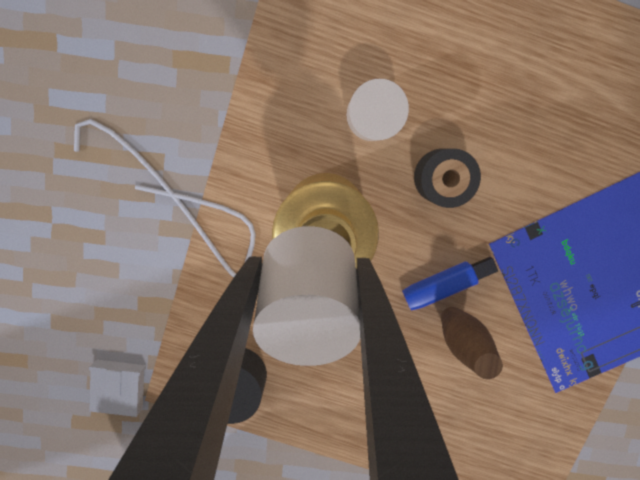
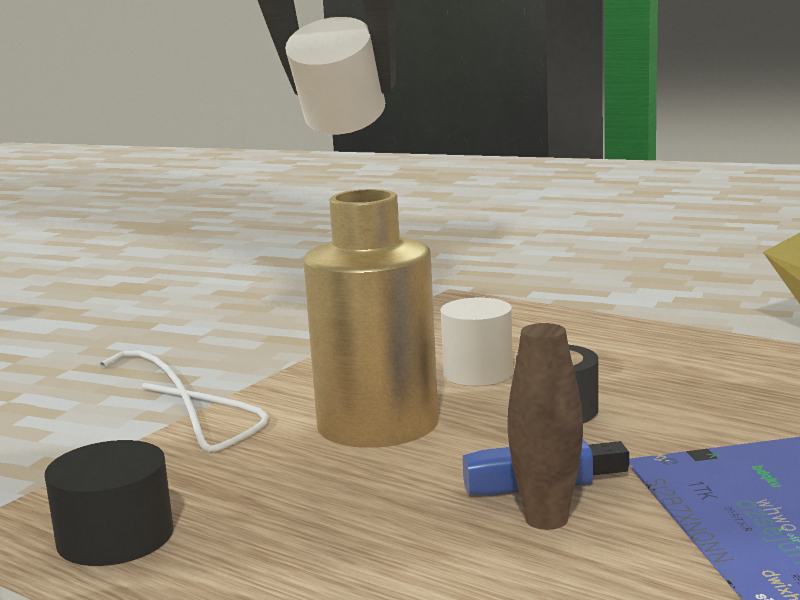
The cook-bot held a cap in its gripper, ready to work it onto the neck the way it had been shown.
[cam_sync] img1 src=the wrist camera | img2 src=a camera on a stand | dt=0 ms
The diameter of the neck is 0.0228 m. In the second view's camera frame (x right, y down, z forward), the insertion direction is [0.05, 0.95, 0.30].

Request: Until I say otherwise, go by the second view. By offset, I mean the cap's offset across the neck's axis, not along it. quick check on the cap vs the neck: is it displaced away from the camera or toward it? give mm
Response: away from the camera, 2.6 mm
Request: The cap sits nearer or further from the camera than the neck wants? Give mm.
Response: Further, 2.6 mm.
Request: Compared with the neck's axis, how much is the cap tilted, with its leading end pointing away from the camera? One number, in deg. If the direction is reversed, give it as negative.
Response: +26
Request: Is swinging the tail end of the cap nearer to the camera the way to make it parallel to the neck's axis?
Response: no
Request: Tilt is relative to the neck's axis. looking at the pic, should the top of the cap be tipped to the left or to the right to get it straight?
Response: right
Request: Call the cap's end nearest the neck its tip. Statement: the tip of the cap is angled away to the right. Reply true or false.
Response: true
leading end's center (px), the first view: (309, 262)
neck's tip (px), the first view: (325, 245)
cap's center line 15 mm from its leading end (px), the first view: (308, 299)
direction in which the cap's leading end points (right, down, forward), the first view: [0.00, -0.62, 0.78]
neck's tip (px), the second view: (363, 196)
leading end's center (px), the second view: (344, 110)
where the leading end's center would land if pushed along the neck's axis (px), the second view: (350, 195)
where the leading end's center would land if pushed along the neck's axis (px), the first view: (312, 242)
